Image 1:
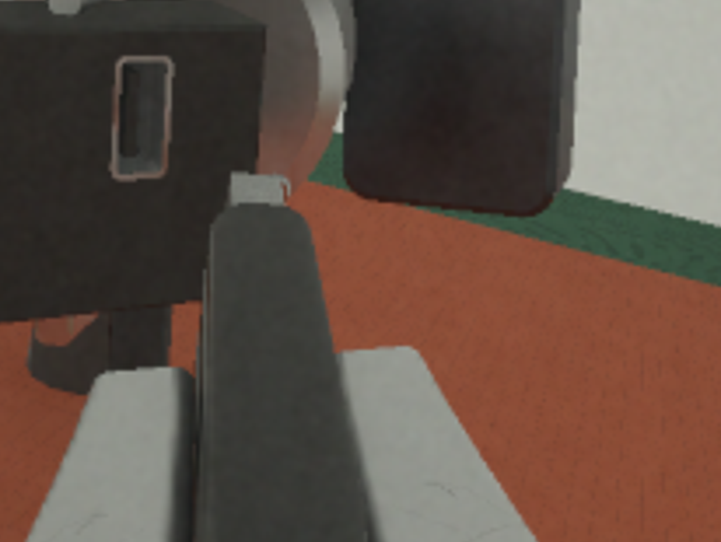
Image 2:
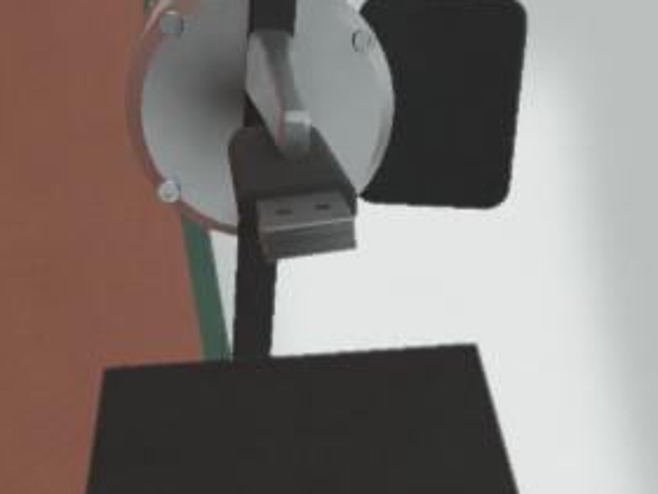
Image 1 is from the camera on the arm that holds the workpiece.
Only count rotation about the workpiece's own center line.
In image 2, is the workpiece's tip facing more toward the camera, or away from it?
Toward
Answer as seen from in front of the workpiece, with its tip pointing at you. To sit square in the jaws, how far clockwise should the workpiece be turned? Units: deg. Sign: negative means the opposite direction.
+10
